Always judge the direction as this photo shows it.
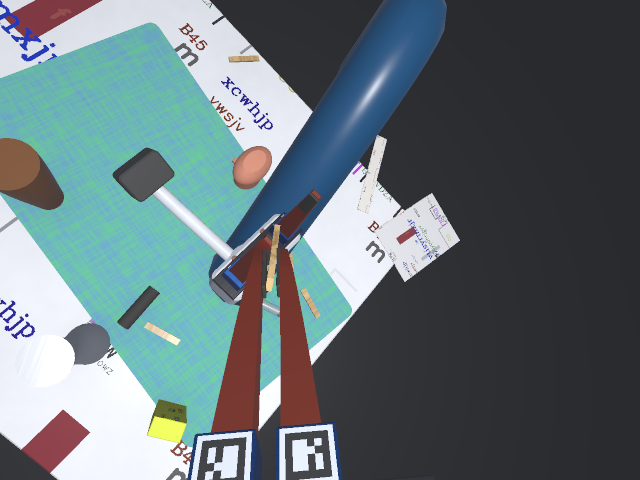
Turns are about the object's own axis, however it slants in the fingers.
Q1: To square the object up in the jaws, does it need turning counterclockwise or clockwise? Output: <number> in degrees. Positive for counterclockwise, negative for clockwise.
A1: 13
